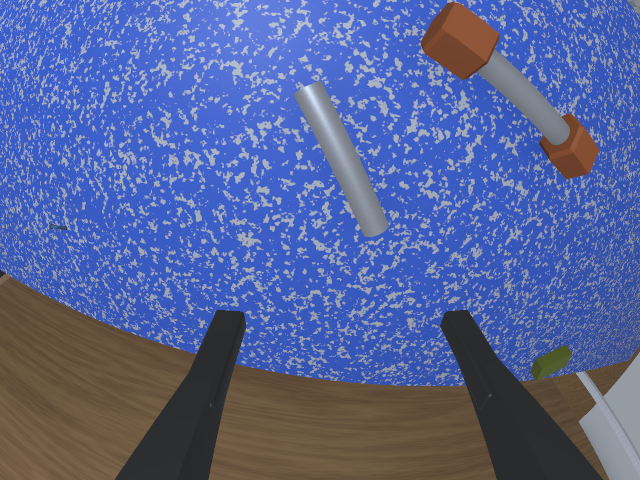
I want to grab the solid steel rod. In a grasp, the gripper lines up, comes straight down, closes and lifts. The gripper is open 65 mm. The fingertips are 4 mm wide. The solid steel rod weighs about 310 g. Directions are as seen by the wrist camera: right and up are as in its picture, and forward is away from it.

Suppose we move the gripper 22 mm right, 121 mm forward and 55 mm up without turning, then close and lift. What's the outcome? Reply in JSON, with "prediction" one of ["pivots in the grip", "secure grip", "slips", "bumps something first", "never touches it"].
{"prediction": "pivots in the grip"}
